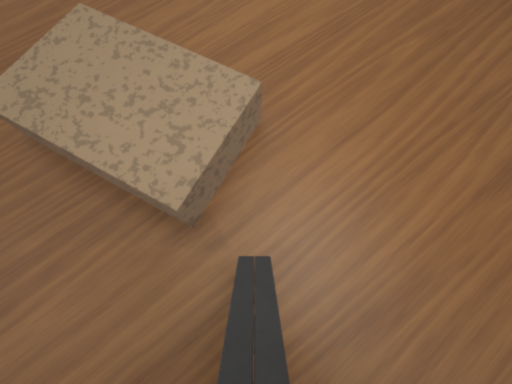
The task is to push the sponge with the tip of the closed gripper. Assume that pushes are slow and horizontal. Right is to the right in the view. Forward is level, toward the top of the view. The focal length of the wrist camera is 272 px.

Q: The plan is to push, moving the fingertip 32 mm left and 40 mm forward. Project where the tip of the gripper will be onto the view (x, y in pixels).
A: (181, 172)

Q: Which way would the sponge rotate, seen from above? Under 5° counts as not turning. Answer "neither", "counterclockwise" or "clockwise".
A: neither

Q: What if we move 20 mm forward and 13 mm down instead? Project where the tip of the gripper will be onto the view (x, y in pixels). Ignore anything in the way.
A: (254, 223)

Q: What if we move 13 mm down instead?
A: (254, 270)
